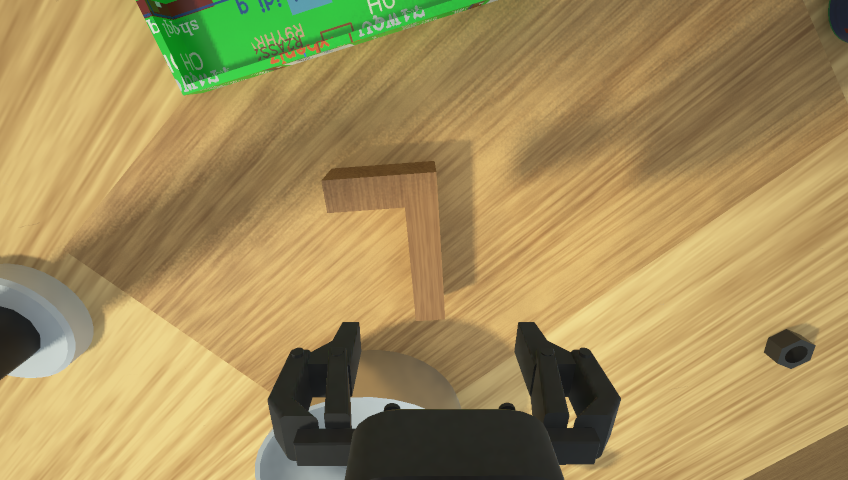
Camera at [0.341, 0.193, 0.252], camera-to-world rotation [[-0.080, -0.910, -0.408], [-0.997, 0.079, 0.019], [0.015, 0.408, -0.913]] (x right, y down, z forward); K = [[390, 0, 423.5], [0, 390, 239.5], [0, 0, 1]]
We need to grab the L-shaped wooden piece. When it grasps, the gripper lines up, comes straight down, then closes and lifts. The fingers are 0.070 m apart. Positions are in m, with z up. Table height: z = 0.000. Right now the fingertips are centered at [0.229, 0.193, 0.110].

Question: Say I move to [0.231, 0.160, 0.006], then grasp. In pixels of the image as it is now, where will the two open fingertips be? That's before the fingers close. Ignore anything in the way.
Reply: [428, 235] and [529, 236]

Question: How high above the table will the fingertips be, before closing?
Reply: 0.006 m

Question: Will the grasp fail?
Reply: Yes

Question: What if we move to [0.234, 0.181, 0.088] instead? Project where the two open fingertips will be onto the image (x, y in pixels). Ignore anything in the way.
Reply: [390, 299] and [531, 299]

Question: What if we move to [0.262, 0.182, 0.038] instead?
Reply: [388, 212] and [508, 212]

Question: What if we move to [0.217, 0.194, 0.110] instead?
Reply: [363, 359] and [515, 359]

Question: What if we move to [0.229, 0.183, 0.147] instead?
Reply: [375, 399] and [567, 398]

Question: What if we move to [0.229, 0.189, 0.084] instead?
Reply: [376, 303] and [513, 303]

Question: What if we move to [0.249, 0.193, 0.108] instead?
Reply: [354, 297] and [515, 297]

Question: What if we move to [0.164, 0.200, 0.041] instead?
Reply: [378, 351] and [481, 351]

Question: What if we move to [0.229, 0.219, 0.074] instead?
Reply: [322, 297] and [453, 298]
